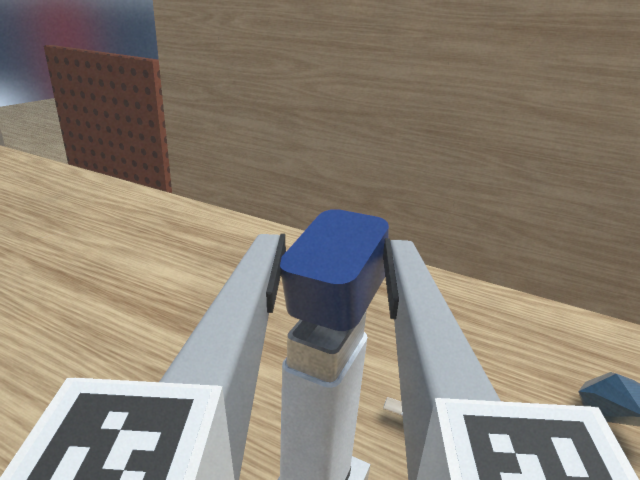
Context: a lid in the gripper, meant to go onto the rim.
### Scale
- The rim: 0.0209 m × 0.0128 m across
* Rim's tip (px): (329, 321)
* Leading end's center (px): (339, 288)
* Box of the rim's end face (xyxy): [284, 292, 369, 356]
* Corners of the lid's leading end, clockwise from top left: (329, 250), (392, 264), (351, 336), (279, 314)
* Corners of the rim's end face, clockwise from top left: (323, 292), (369, 306), (335, 356), (284, 337)
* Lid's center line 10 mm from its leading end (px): (336, 253)
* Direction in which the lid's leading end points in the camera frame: [0.07, 0.82, 0.57]
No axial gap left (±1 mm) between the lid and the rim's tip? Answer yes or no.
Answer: No
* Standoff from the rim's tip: 10 mm
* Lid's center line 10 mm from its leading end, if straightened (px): (342, 250)
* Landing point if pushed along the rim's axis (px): (336, 322)
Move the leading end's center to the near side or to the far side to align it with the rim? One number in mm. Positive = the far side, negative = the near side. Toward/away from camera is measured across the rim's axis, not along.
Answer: 0
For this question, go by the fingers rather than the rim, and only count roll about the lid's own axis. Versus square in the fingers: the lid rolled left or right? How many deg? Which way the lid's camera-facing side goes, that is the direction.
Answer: Left, 23°
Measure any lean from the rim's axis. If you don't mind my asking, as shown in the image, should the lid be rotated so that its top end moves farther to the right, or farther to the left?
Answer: Its top end should move 7° farther to the right.
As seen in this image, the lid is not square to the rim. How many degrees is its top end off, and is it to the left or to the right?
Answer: 7 degrees, to the left
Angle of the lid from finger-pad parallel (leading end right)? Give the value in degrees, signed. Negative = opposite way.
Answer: 5
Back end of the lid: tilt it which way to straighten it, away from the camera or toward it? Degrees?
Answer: Away from the camera, 8°
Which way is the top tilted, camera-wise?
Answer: Toward the camera.
